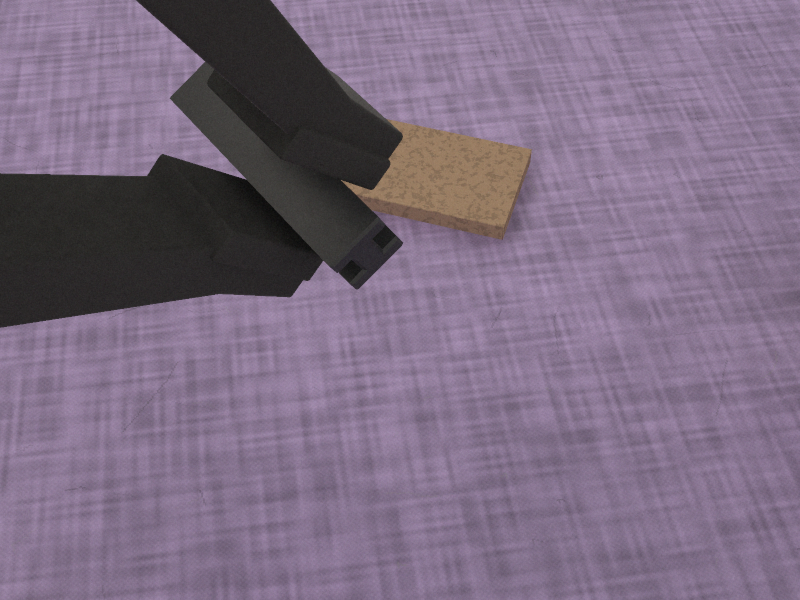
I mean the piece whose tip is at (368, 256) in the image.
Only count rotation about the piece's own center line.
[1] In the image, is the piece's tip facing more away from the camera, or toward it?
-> toward
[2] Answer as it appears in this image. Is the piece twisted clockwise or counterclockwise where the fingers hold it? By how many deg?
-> clockwise, 17°
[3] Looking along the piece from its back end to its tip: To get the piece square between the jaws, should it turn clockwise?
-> yes
